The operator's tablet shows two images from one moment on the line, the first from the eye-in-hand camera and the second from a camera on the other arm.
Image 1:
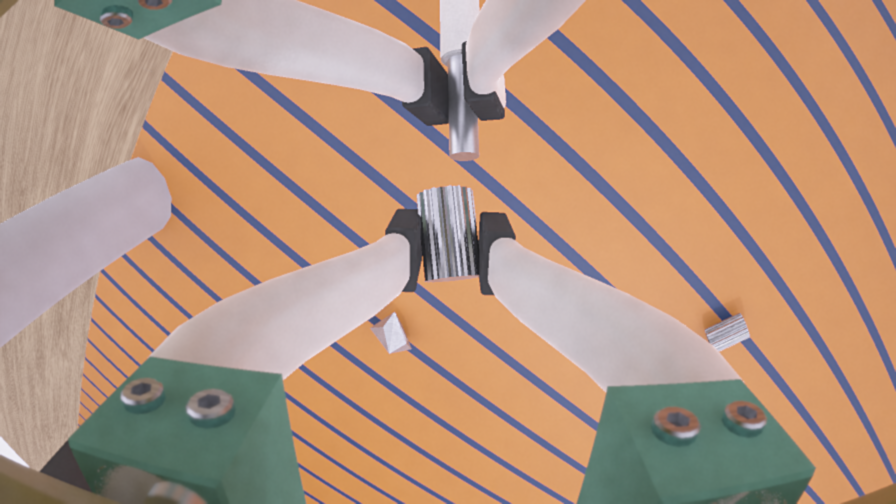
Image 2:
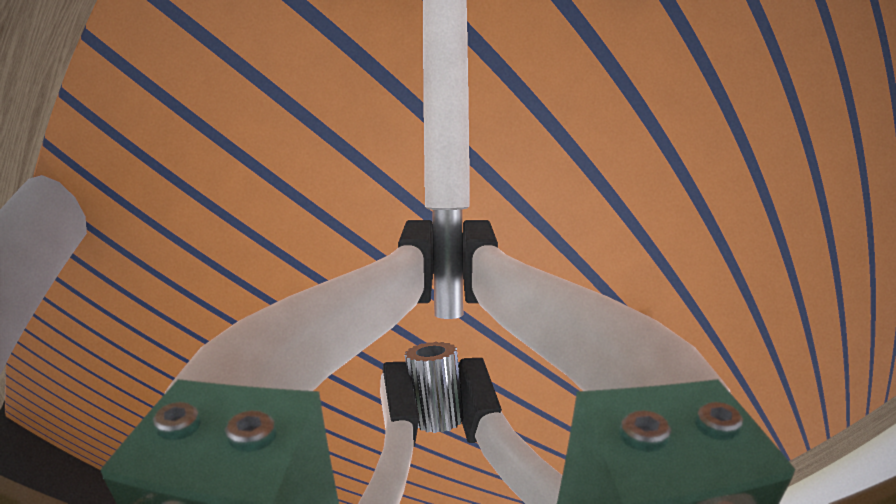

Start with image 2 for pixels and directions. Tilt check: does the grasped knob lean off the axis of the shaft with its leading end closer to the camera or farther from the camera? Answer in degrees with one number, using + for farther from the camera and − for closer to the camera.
0

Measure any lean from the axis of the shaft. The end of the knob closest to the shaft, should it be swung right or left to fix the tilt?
It should be swung right.

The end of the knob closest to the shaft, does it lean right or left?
It leans left.

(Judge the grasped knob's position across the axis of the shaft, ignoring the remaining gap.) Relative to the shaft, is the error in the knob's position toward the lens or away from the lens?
Toward the lens

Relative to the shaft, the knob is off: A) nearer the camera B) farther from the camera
A

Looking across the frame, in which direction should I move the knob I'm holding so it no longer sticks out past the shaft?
To the right.

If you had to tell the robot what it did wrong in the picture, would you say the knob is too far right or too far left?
I'd say it's too far left.

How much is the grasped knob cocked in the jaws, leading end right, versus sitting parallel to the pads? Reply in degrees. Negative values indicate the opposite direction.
-8
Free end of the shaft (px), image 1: (464, 156)
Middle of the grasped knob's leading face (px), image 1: (444, 193)
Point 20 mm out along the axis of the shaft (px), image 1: (466, 226)
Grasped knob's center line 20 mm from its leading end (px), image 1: (452, 265)
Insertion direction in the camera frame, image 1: [-0.02, -0.99, 0.11]
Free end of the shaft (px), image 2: (448, 314)
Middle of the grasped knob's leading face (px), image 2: (430, 351)
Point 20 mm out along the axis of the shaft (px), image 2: (449, 377)
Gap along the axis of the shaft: 11 mm
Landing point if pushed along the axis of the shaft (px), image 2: (429, 316)
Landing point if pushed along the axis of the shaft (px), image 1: (443, 156)
